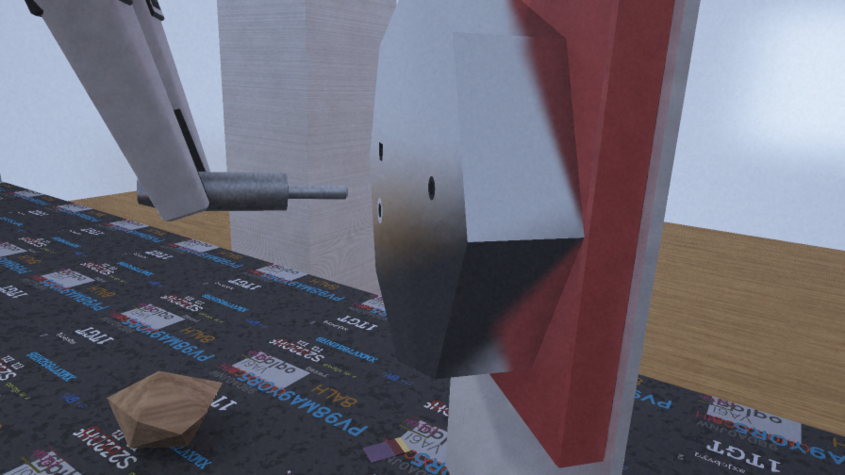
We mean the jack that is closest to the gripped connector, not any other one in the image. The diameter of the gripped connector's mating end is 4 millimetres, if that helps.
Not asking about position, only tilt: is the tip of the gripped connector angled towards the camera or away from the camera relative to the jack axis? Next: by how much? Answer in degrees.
5 degrees away
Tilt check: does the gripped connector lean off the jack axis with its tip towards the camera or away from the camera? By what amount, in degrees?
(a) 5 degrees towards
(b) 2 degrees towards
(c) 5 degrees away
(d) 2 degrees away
c
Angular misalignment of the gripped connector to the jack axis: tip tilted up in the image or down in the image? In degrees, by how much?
1 degree down
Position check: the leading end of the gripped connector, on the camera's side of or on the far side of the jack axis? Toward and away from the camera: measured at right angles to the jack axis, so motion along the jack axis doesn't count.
Far side
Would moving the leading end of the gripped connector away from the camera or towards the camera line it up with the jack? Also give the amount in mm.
3.4 mm towards
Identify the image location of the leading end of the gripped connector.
(347, 192)
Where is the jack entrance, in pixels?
(431, 188)
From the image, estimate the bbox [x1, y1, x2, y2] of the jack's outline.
[429, 181, 433, 195]
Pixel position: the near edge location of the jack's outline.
(433, 188)
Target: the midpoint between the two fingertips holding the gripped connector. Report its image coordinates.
(192, 206)
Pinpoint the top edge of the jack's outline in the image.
(431, 181)
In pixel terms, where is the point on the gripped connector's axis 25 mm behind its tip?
(260, 191)
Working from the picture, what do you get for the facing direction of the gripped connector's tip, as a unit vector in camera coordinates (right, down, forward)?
[0.94, -0.02, 0.33]
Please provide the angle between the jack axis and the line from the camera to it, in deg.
74
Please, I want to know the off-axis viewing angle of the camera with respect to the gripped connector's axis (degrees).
78
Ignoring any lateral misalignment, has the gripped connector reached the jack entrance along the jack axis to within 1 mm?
No
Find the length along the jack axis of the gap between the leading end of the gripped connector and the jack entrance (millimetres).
25.5
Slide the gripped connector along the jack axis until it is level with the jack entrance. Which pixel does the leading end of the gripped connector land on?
(428, 191)
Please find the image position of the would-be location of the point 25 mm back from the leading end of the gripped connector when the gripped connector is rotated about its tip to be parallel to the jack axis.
(260, 193)
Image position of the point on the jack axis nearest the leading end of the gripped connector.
(348, 189)
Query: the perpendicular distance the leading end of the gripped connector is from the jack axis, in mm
3.5
